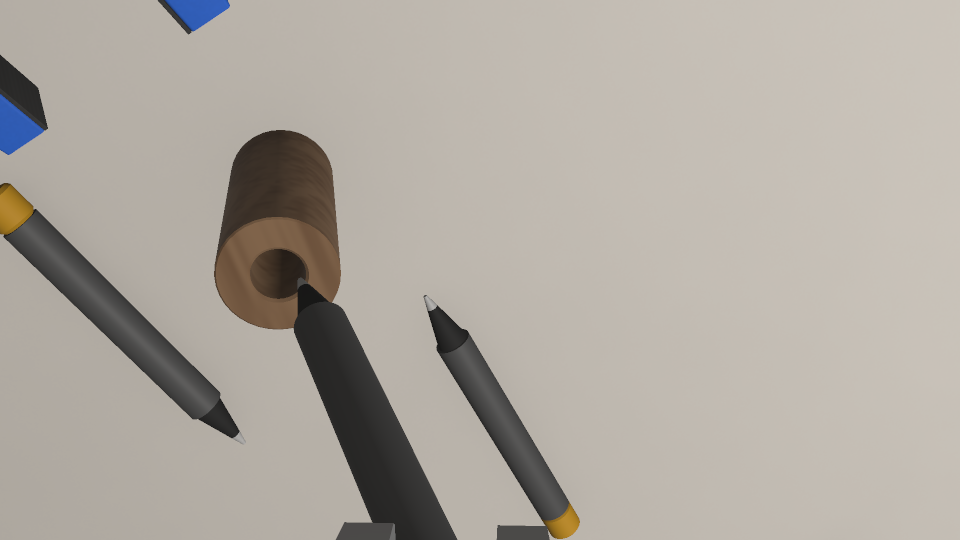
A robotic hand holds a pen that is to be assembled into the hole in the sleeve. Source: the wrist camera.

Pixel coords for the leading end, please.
(300, 279)

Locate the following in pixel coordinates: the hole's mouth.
(278, 275)

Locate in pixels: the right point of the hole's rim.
(306, 275)

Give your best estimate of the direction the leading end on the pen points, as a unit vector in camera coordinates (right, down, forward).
[-0.37, -0.51, 0.78]

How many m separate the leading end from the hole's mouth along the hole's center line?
0.0076 m

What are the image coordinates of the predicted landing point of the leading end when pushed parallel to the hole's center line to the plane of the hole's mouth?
(300, 264)

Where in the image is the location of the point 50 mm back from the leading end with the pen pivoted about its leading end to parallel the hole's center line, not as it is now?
(300, 407)

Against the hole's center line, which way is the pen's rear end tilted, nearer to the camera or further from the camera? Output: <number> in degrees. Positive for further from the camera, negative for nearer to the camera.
6.1

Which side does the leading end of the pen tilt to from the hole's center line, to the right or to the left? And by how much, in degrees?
left, 13.4°

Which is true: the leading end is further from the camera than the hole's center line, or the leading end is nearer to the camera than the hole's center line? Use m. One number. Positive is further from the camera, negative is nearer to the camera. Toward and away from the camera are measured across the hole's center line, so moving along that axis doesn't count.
-0.0027

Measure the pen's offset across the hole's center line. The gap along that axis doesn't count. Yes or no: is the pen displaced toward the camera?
Yes

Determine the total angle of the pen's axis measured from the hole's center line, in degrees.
14.7°
